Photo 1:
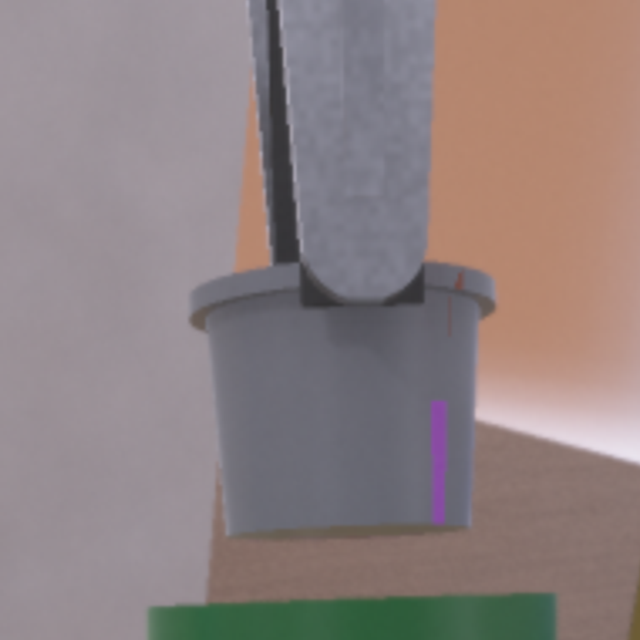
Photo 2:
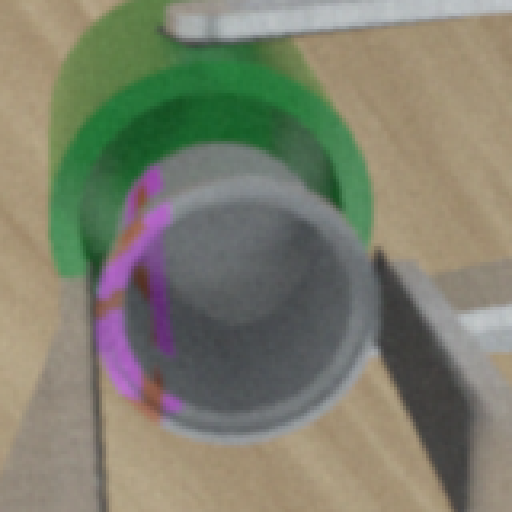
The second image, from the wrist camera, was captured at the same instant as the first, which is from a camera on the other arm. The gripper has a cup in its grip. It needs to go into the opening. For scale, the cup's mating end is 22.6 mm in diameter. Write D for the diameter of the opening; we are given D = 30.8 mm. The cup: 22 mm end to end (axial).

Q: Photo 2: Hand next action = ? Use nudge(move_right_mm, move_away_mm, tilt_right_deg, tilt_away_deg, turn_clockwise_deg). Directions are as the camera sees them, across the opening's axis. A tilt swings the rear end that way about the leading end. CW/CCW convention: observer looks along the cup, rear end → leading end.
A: nudge(0.0, 0.0, 0, 0, 0)
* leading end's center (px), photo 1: [348, 532]
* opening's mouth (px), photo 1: [350, 601]
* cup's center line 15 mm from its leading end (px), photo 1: [343, 369]
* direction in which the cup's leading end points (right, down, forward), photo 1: [0.03, 1.00, 0.07]
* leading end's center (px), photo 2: [217, 241]
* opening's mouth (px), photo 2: [212, 222]
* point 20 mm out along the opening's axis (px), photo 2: [230, 287]
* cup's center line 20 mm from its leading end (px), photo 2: [237, 311]
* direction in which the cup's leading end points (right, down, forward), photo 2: [-0.07, -0.41, 0.91]
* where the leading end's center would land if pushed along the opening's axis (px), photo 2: [212, 222]
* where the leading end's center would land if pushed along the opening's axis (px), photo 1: [350, 601]
